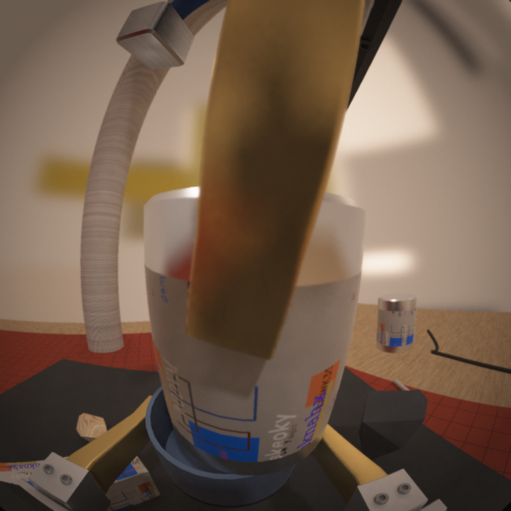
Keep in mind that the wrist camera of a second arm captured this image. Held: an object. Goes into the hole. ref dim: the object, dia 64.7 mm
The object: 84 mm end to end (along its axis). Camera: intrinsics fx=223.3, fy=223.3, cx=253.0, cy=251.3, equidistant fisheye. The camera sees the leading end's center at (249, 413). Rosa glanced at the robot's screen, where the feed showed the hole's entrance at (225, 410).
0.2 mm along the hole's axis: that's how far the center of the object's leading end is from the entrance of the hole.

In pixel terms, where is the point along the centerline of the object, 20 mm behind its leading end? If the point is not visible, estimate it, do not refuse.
(250, 380)
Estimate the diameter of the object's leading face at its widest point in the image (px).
142 px
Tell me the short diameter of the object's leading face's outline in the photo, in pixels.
100 px
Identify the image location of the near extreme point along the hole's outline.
(223, 474)
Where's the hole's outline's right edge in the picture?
(300, 406)
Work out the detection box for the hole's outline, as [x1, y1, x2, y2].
[150, 367, 302, 473]
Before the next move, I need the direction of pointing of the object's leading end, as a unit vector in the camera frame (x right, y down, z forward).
[-0.03, 0.99, 0.13]
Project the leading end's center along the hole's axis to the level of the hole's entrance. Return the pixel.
(249, 413)
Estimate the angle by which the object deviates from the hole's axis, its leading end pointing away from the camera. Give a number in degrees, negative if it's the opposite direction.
0
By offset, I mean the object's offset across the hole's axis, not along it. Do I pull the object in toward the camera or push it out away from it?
Push it out away from the camera, 2 mm.
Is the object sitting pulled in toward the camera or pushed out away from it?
Pulled in toward the camera, 2 mm.
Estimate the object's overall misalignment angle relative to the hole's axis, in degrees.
0 degrees
